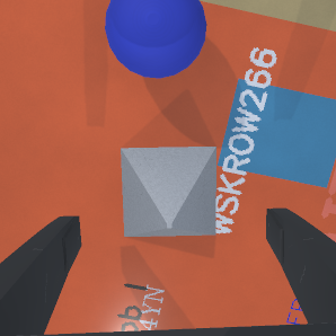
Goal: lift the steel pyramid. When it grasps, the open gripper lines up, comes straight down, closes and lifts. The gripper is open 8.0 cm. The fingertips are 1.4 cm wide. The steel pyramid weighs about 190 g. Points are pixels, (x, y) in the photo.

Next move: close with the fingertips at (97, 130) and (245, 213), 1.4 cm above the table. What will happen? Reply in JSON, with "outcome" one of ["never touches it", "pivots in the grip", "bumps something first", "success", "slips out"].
{"outcome": "slips out"}
